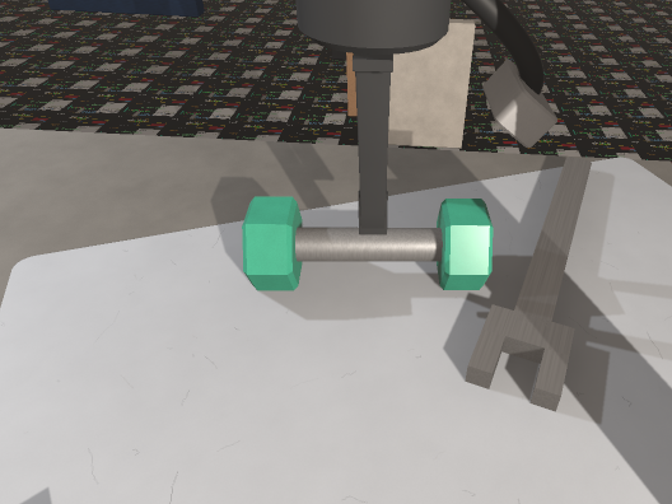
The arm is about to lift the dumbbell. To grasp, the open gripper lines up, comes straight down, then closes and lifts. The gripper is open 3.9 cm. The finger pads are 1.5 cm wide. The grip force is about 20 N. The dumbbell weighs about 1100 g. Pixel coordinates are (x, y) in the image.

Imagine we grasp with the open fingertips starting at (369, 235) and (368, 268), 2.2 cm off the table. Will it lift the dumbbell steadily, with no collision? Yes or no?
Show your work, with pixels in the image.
Way in: clear.
The fingers overlap it by 1.9 cm from their tips.
Width at the pads: 2.3 cm
Once gripped, the pads press on it head-on.
Weight: about 1100 g
Center of mass: (369, 244), 0.1 cm horizontally from the middle of where it's gripped
The pads can hold that.
Answer: Yes
